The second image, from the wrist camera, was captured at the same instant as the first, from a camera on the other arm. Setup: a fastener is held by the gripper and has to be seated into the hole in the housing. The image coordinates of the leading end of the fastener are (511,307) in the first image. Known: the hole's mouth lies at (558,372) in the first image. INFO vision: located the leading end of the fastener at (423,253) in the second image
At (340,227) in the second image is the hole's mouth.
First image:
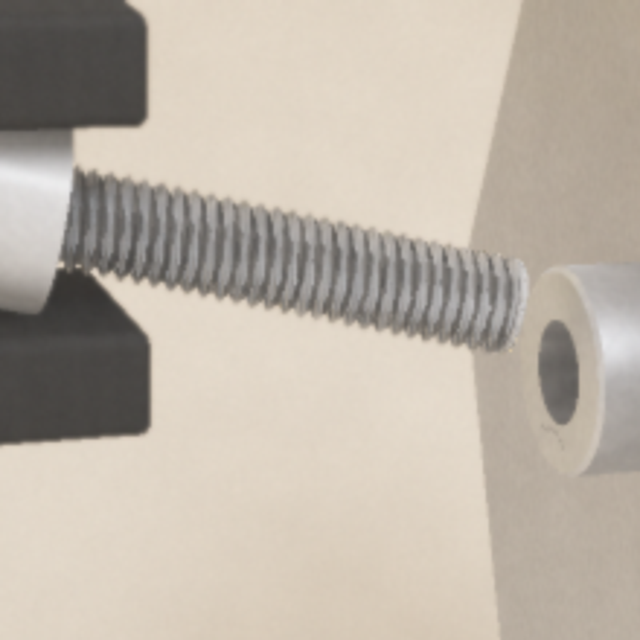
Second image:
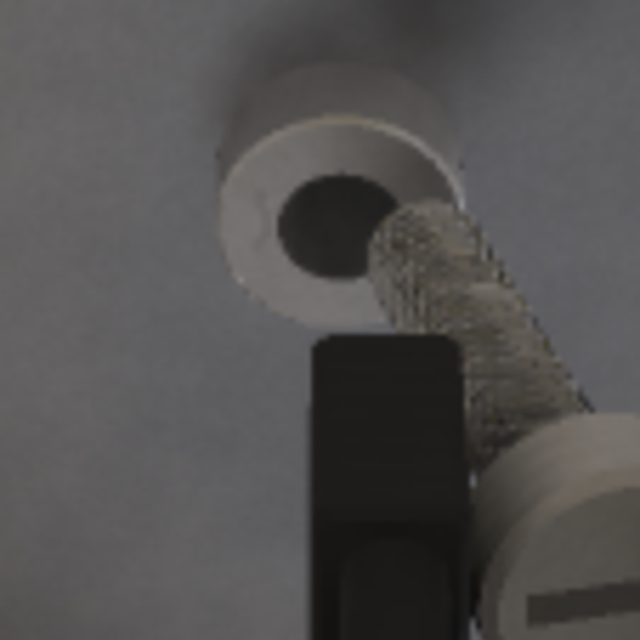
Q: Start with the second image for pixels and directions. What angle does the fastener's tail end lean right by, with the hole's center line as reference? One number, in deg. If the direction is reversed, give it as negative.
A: 13
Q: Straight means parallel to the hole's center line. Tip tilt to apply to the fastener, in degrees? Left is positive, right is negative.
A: -13°
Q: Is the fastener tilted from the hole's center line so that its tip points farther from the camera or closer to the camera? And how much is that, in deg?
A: Farther, 7°
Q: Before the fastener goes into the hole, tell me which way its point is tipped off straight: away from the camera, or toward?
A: Away
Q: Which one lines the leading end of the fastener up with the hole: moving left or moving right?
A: Left
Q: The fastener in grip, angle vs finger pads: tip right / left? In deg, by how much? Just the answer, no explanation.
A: Left, 12°
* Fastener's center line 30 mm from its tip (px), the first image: (138,231)
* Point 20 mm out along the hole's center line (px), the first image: (321,388)
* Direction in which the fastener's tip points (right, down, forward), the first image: [0.92, 0.12, 0.38]
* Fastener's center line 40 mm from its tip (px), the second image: (604,566)
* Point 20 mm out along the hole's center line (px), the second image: (341,402)
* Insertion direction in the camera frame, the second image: [0.00, -0.39, 0.92]
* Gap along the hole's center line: 4.1 mm
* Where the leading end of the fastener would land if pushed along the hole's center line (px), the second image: (422,220)
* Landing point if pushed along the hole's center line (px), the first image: (559,305)
